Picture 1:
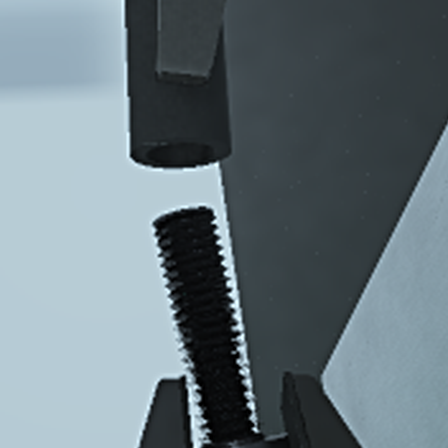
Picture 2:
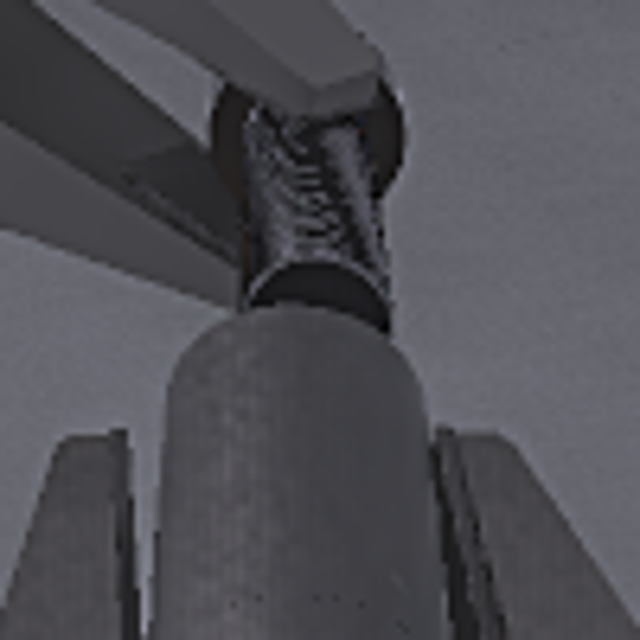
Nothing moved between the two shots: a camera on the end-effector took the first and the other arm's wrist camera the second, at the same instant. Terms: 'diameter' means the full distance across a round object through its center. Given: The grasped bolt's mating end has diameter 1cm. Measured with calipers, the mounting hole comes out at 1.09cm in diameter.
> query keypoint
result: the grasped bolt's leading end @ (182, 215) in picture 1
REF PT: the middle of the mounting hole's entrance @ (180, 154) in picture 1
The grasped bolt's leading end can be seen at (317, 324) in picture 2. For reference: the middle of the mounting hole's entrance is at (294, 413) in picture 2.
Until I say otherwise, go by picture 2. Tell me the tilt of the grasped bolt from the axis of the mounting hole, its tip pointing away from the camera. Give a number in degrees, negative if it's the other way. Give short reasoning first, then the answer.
Tip at (317, 324)
30 mm back along its center line: (307, 156)
If it were straight, that would be at (309, 99)
The difference has a component of 54.6 px further from the camera
At about 11.32 px/mm, that's 54.6 / 11.32 = 4.8 mm
Its tail end leans asin(4.8 / 30) = 9° that way, so its tip points nearer to the camera
Final answer: -9

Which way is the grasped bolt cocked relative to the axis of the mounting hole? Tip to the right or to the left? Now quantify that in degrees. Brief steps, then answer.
Tip at (317, 324)
30 mm back along its center line: (307, 156)
If it were straight, that would be at (309, 99)
The difference has a component of 4.0 px to the left
At about 13.19 px/mm, that's 4.0 / 13.19 = 0.3 mm
Its tail end leans asin(0.3 / 30) = 1° that way, so its tip points to the right
Final answer: Right, 1°
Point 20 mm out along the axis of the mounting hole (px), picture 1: (187, 283)
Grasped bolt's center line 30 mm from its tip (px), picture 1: (227, 416)
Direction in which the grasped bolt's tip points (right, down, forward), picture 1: [-0.19, -0.95, 0.26]
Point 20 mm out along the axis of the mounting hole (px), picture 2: (291, 234)
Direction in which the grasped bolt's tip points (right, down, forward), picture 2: [-0.16, 0.26, -0.95]
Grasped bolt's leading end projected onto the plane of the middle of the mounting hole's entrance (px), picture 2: (320, 413)
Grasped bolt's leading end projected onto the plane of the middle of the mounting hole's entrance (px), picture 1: (179, 157)

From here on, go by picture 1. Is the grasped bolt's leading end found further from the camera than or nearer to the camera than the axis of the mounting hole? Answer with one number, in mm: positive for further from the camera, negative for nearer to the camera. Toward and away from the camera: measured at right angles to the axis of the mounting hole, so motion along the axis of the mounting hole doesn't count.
1.5

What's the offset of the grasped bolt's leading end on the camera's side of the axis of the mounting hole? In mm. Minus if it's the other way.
-1.5

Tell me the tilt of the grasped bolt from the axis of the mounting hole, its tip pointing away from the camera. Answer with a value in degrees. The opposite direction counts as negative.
-1

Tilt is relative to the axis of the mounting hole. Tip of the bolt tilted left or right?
Left
